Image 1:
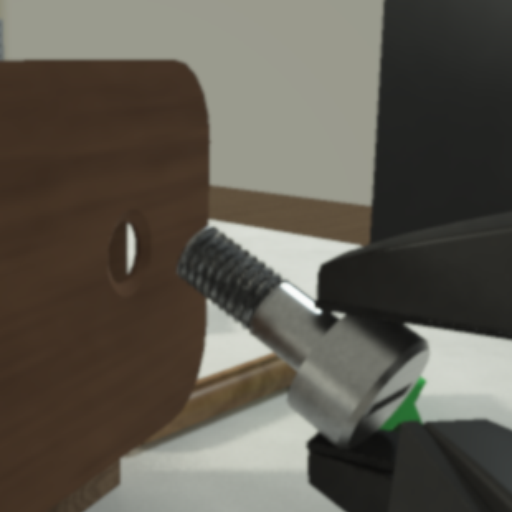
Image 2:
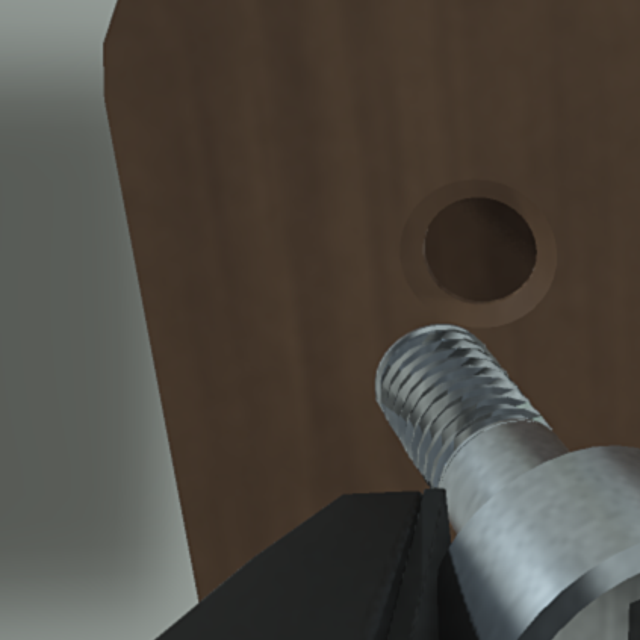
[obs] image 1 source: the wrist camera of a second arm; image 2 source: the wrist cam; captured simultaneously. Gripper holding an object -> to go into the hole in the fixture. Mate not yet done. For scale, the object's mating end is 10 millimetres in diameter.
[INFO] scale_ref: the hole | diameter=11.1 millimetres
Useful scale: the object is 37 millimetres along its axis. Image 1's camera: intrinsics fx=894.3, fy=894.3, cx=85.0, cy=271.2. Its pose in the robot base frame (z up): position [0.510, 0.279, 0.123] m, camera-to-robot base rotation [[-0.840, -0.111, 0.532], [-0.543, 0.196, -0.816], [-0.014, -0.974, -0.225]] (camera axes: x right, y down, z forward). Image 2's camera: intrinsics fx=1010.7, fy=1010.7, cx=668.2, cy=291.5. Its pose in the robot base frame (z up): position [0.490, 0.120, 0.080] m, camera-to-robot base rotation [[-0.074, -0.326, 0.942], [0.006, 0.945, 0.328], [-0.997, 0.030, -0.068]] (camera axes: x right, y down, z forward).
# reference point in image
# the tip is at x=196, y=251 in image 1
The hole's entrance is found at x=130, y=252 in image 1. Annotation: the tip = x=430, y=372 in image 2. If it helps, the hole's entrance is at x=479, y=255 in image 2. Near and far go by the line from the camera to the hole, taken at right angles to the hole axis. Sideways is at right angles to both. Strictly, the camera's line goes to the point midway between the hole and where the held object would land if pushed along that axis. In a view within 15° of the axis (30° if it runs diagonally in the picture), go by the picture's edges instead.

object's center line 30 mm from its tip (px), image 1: x=350, y=369
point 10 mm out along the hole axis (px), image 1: x=182, y=258
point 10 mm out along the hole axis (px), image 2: x=467, y=288
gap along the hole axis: 15 mm
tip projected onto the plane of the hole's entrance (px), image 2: x=453, y=310
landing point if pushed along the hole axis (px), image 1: x=113, y=242
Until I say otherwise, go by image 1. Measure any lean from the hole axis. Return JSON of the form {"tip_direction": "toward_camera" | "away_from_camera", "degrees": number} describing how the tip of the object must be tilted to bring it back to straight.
{"tip_direction": "toward_camera", "degrees": 3}
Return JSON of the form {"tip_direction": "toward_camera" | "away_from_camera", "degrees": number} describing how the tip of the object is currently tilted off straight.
{"tip_direction": "away_from_camera", "degrees": 3}
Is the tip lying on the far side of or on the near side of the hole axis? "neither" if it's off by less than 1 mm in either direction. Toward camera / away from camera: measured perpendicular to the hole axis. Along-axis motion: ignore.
near side
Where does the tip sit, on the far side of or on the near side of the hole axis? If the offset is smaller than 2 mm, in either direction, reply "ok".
near side
